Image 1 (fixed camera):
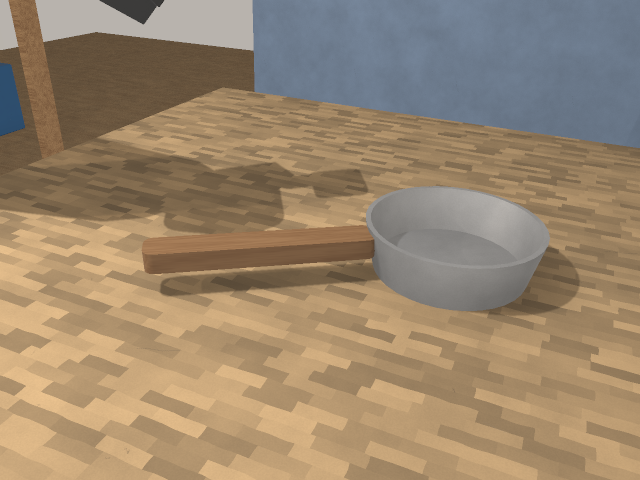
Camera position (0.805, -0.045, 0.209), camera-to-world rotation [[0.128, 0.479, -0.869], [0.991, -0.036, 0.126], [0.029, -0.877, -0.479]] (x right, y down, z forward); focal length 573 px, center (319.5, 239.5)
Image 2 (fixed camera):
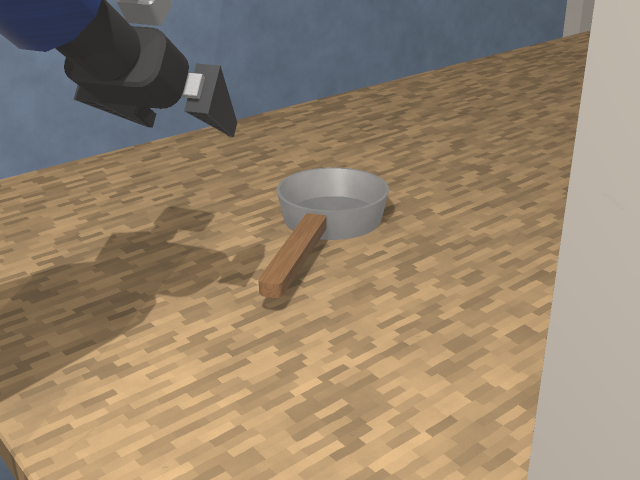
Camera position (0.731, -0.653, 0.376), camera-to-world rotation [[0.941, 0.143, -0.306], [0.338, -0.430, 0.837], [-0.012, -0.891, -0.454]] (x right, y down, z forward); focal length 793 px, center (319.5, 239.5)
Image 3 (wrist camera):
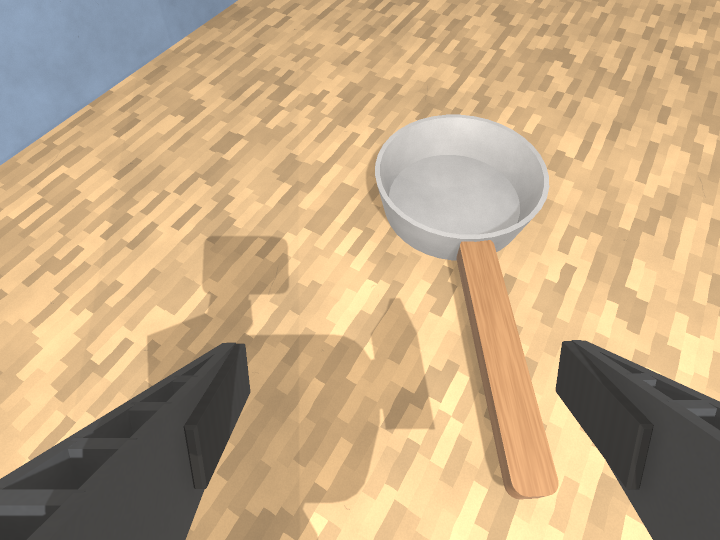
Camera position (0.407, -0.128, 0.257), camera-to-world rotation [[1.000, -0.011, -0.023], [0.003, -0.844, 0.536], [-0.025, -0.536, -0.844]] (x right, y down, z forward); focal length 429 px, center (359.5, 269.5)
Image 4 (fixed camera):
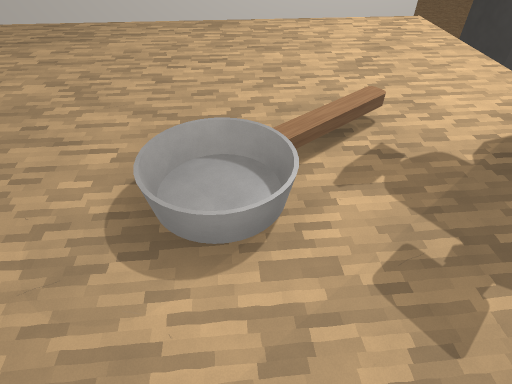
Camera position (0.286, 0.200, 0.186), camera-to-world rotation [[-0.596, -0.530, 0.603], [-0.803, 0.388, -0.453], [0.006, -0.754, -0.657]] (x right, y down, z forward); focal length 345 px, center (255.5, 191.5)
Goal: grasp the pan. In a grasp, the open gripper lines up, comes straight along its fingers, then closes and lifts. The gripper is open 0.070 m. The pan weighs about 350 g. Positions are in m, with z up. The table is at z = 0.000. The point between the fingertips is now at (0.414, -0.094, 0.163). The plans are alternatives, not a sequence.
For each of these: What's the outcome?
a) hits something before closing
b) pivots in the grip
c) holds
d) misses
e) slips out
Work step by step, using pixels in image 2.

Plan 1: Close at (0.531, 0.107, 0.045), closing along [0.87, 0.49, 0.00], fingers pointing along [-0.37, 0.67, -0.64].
Open fingertips: (355, 185) and (419, 180)
Their height above the table: 0.045 m
Way in: clear.
Between the pads: nothing. They close 0.006 m to the side of it.
Answer: d

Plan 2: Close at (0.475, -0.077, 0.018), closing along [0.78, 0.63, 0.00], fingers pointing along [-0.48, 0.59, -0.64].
Open fingertips: (236, 284) and (310, 271)
Their height above the table: 0.018 m
Way in: clear.
The fingers overlap it by 0.029 m from their tips.
Width at the pads: 0.044 m
Once gripped, the pads press on it head-on.
Weight: about 350 g
Center of mass: (328, 212)
That's more twist than the pads can resist.
Answer: b
